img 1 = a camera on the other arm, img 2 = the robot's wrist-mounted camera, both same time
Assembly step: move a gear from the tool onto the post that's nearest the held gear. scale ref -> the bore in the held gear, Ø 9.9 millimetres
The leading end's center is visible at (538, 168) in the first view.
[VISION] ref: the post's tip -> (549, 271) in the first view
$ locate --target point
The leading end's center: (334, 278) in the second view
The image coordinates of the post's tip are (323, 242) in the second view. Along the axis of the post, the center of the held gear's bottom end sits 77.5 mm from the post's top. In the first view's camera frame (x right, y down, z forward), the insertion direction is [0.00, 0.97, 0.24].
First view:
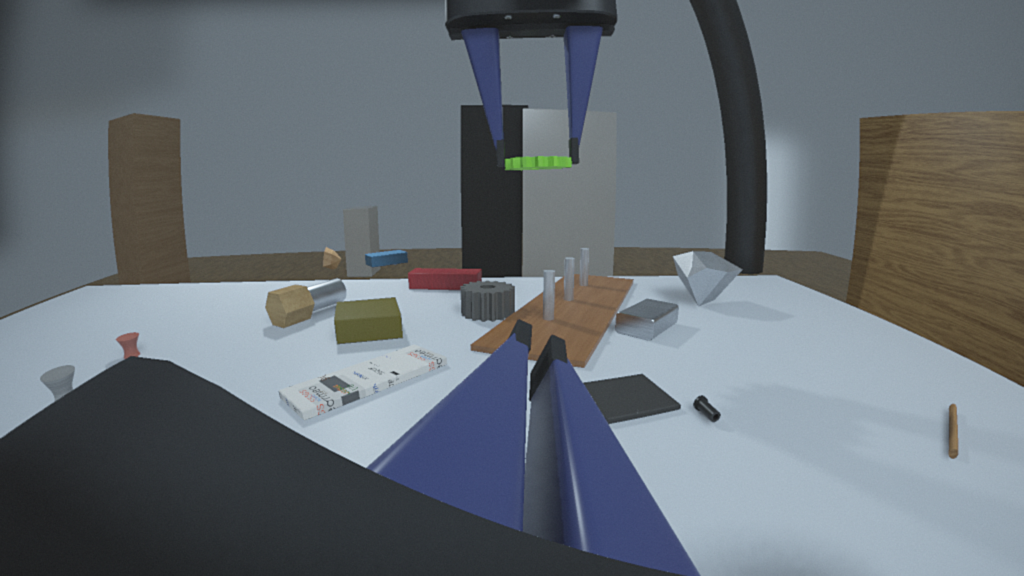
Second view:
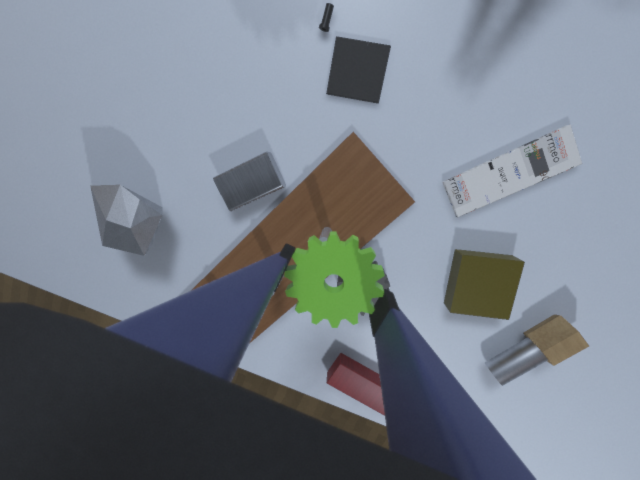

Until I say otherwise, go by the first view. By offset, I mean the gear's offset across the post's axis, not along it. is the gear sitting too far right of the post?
no
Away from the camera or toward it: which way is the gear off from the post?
toward
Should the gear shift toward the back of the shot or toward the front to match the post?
Toward the back
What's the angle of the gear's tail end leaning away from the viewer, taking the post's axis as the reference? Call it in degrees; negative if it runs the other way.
1
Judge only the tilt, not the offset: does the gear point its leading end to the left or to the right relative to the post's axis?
right
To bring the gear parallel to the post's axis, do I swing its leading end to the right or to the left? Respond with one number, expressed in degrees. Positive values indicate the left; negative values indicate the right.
2
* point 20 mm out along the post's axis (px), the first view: (549, 245)
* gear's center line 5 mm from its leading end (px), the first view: (537, 161)
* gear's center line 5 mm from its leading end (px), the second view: (334, 282)
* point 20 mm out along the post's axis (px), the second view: (321, 249)
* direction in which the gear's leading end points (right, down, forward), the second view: [0.06, -0.28, 0.96]
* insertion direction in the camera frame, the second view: [0.09, -0.24, 0.97]
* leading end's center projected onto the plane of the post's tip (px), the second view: (338, 240)
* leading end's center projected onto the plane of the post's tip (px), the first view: (537, 272)
